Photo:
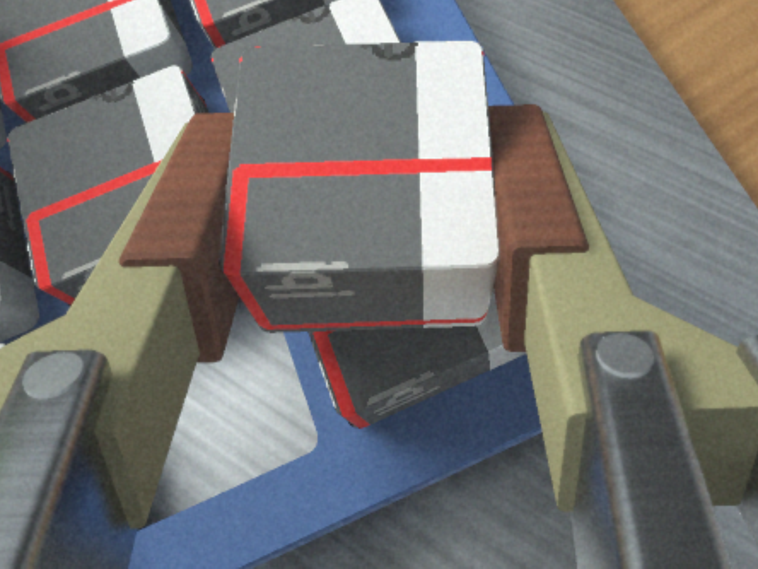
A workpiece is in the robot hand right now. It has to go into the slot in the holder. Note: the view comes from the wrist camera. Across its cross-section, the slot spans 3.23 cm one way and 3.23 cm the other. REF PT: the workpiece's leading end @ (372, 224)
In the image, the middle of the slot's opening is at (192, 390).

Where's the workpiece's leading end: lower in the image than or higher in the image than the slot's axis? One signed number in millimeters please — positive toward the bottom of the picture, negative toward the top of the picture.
-20.8
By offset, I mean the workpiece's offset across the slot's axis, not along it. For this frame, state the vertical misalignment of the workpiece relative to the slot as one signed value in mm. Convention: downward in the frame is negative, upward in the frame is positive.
+20.8 mm
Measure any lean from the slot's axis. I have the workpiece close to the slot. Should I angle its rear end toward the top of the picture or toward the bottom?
Bottom
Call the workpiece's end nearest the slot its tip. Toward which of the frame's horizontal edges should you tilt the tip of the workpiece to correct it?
Toward the top edge
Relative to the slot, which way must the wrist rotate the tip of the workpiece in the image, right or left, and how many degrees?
Right, 5.3 degrees
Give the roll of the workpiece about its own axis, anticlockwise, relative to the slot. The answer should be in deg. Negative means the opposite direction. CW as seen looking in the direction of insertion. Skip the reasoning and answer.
-21.0
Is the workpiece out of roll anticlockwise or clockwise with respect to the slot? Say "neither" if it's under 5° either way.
Clockwise
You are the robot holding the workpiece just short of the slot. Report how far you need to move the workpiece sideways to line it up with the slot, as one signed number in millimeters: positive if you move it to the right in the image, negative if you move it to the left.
-30.4 mm
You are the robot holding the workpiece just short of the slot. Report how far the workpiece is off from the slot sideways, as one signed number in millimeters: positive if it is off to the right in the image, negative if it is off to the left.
+30.4 mm
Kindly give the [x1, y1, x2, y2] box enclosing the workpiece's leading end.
[257, 130, 487, 334]
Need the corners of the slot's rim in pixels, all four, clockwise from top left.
(74, 339), (258, 260), (321, 447), (115, 541)
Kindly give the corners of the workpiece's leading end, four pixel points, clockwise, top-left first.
(272, 135), (473, 130), (487, 326), (257, 334)
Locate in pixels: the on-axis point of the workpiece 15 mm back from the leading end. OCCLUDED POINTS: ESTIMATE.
(365, 177)
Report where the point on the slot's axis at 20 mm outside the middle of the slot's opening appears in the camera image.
(136, 365)
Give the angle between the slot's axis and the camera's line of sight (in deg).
23.8
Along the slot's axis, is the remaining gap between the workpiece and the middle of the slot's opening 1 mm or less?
No
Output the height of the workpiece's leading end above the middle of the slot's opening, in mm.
15.4
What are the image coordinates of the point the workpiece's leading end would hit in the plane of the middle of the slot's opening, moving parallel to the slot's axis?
(387, 258)
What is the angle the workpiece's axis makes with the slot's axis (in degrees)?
5.8
